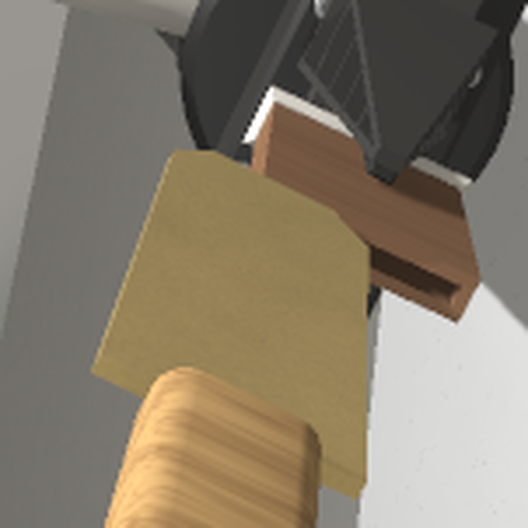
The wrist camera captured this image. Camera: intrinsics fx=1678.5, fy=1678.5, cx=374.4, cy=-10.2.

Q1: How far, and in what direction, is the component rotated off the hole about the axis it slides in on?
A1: 2 degrees clockwise
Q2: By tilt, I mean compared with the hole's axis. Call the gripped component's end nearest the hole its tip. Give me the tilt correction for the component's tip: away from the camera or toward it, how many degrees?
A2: Away from the camera, 3°
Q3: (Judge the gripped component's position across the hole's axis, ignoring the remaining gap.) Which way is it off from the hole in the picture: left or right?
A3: Left
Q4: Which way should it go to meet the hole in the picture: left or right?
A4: Right
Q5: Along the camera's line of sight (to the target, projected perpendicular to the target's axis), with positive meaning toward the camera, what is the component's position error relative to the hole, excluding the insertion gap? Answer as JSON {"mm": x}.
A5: {"mm": 9}
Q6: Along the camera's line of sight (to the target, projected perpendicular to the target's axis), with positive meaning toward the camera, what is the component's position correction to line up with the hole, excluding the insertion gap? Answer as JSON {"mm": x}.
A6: {"mm": -9}
